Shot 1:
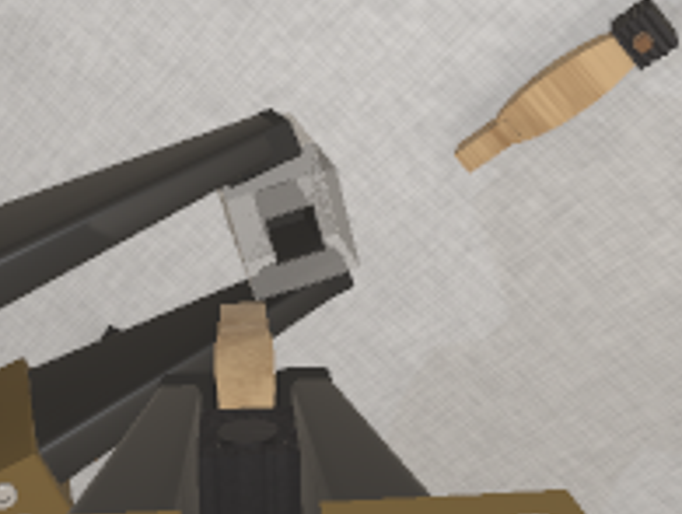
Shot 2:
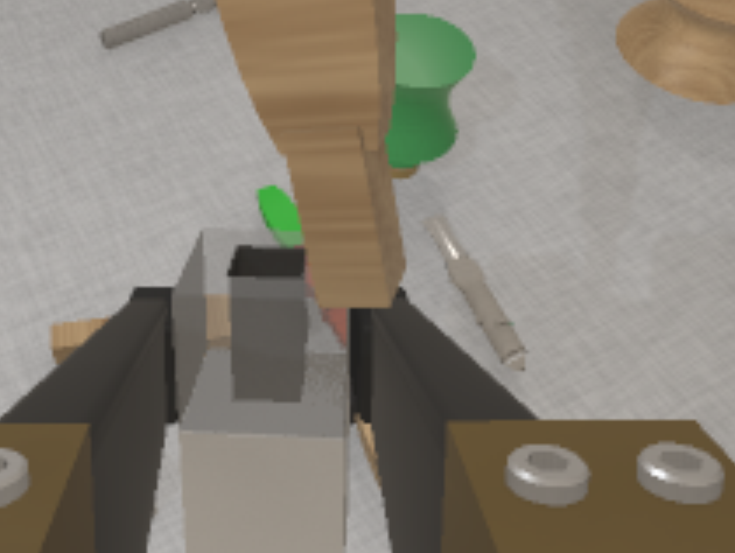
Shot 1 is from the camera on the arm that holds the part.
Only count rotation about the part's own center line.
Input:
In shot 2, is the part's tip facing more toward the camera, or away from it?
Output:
away
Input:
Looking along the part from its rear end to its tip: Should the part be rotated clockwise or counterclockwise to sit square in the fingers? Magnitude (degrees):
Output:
0°
